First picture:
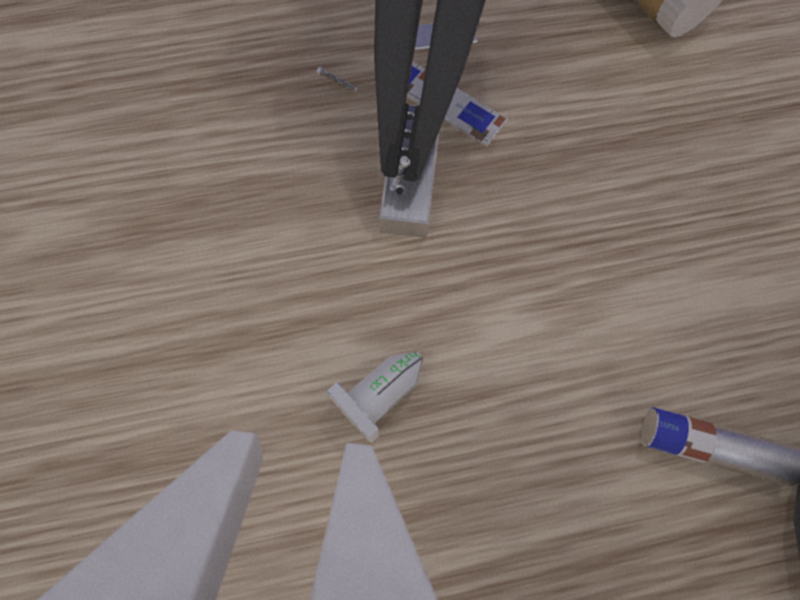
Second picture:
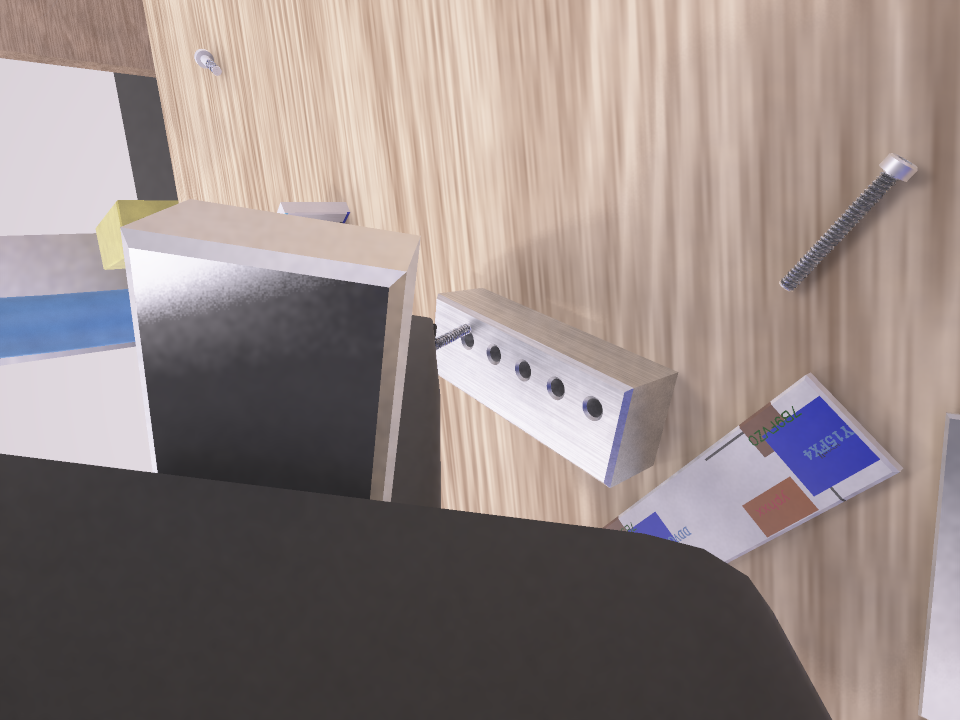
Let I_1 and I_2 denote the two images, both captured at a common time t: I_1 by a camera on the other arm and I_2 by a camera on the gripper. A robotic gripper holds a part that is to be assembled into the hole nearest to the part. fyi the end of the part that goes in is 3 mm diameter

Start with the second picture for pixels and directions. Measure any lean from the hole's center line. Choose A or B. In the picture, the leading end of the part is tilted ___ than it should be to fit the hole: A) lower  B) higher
B
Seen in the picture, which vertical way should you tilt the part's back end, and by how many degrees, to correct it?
Up, 14°
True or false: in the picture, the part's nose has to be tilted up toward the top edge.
False
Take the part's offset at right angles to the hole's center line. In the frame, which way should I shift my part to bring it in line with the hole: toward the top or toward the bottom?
bottom
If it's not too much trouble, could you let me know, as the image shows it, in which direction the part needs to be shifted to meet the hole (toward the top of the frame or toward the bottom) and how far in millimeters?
Toward the bottom of the frame, 3.1 mm
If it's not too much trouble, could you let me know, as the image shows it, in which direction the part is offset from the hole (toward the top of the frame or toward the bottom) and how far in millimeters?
Toward the top of the frame, 3.1 mm
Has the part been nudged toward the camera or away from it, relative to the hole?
Toward it
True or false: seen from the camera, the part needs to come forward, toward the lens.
False
